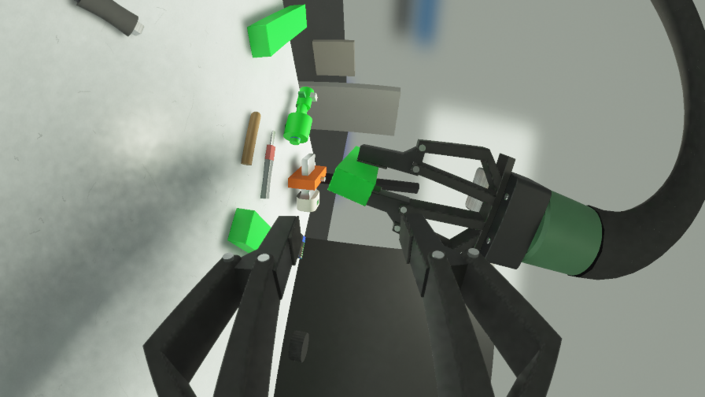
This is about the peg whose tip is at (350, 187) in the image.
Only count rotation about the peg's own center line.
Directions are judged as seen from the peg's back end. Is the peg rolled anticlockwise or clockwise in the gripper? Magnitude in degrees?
9° anticlockwise

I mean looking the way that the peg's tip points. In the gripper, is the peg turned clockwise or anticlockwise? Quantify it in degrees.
9° anticlockwise
